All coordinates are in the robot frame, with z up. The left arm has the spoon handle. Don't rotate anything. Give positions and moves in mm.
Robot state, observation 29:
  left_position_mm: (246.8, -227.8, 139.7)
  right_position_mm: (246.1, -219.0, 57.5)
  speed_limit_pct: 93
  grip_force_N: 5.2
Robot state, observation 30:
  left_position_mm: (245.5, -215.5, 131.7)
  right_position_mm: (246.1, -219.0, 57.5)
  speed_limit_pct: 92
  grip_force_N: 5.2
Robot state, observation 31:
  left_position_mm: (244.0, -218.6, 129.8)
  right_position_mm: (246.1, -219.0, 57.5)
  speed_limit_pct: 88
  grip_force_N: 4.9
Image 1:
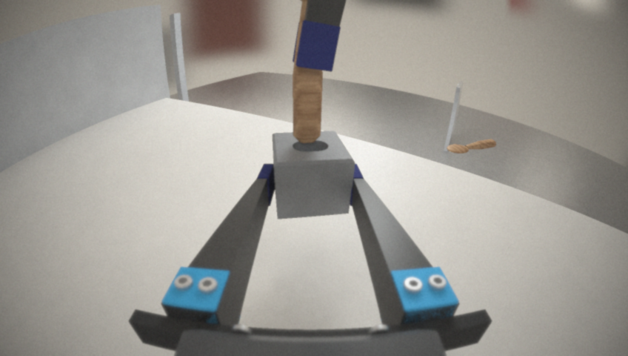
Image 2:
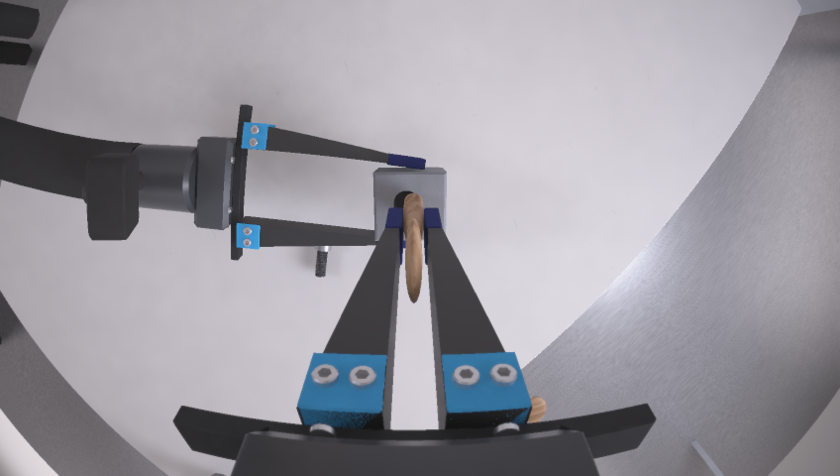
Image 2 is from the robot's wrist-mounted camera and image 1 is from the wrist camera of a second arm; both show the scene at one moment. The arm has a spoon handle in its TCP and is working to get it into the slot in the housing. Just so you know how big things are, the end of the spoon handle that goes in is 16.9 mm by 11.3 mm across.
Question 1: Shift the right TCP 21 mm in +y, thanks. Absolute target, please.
(246.1, -198.0, 57.5)

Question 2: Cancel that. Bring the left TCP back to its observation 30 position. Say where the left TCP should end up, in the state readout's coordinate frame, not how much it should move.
(245.5, -215.5, 131.7)
